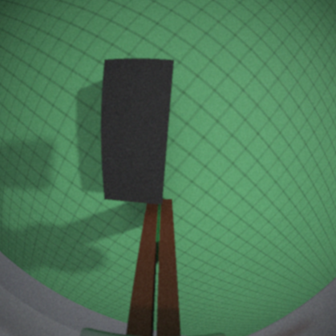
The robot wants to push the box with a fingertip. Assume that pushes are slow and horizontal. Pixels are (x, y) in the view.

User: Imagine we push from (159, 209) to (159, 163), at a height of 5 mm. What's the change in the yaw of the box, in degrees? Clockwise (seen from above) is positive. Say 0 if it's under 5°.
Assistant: -7
